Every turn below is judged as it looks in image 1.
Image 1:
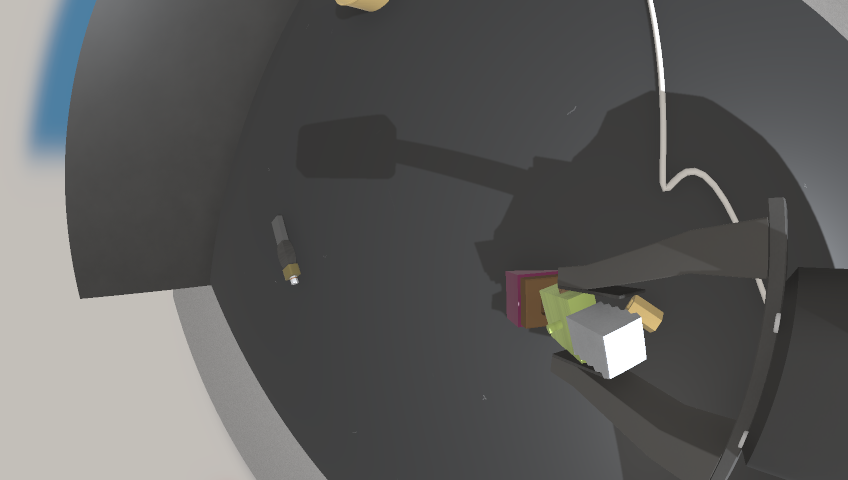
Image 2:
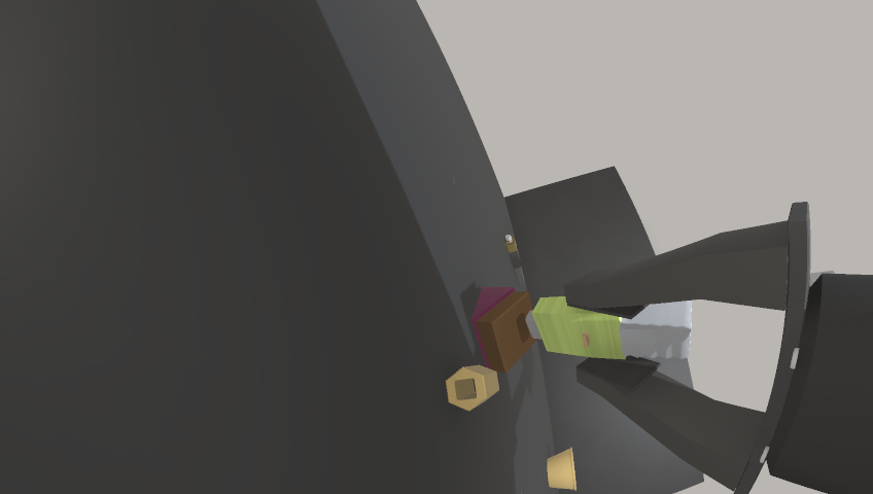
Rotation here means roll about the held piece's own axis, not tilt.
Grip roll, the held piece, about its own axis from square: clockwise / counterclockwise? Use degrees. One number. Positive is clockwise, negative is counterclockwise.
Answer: -18
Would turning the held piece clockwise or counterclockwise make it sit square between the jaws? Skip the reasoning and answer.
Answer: Clockwise
